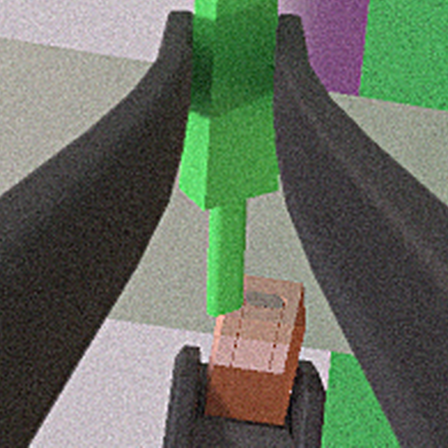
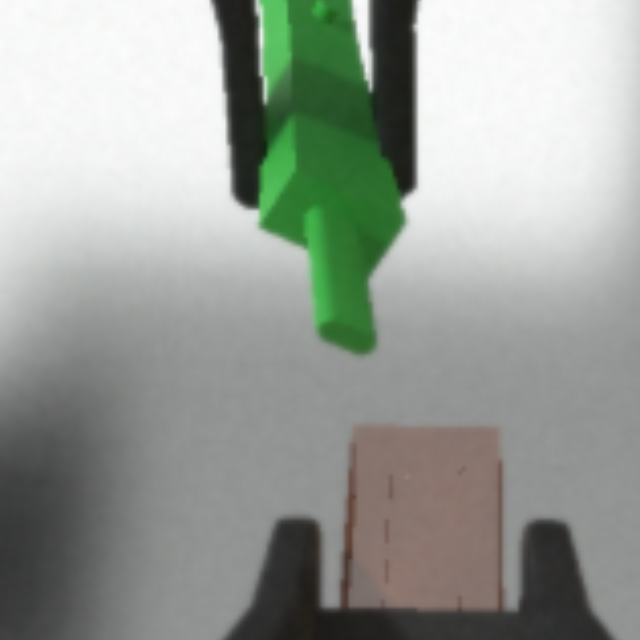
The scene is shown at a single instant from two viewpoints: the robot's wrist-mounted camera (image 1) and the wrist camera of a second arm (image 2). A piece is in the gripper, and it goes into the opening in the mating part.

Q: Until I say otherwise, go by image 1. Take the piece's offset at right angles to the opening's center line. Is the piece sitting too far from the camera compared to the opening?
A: No

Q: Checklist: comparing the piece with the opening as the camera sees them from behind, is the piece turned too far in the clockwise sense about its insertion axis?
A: No

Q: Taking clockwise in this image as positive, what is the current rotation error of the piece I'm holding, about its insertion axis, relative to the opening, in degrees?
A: -32°

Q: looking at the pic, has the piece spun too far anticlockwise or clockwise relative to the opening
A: anticlockwise

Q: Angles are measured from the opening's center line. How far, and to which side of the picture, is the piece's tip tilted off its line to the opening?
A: 9° to the right

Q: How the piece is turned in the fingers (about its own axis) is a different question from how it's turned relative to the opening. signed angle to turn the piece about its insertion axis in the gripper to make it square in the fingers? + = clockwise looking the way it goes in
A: +32°

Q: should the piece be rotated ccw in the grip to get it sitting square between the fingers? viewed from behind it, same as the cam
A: no

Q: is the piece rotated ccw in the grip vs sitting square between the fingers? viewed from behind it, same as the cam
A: yes

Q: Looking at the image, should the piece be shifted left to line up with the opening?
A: No

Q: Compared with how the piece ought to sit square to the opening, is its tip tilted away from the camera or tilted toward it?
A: Toward it
